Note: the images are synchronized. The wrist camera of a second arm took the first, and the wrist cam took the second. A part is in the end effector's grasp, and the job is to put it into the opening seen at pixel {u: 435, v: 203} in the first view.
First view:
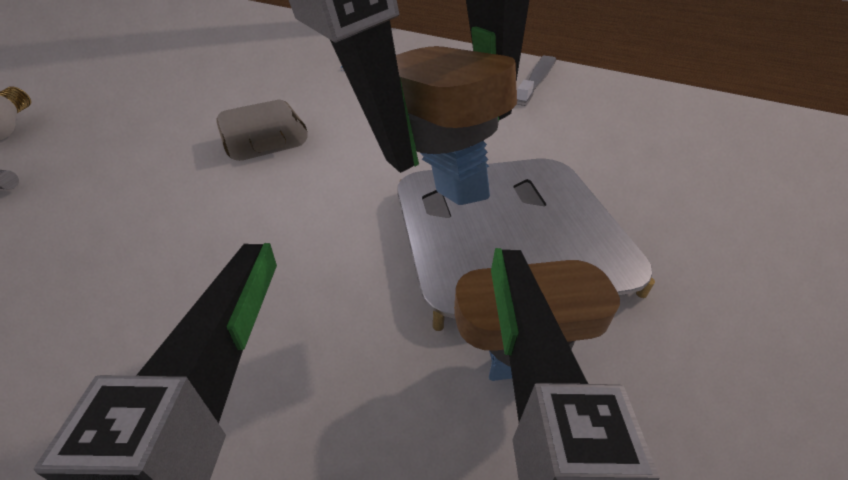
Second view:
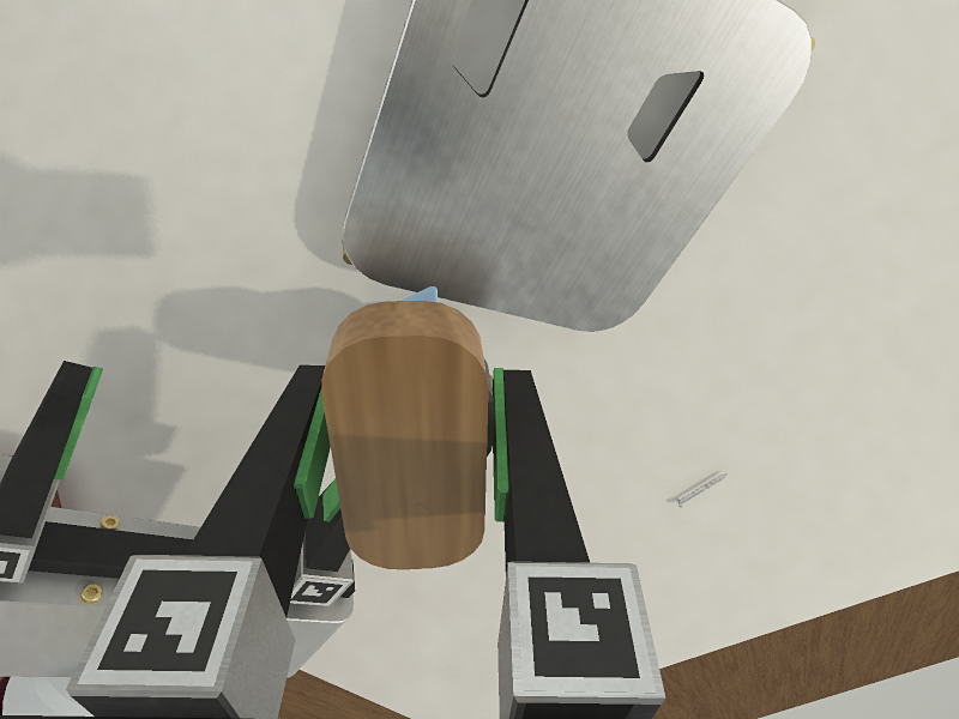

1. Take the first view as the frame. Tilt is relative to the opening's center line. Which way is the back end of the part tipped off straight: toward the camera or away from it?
The back end is tipped away from the camera.
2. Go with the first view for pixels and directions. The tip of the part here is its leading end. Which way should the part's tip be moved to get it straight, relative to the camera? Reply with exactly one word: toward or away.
away
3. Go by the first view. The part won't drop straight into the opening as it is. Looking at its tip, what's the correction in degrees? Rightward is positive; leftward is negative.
-11°
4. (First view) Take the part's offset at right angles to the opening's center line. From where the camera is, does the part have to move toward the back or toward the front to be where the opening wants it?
back
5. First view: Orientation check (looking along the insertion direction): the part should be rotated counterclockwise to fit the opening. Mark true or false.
False
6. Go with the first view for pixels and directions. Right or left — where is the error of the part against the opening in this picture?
Right
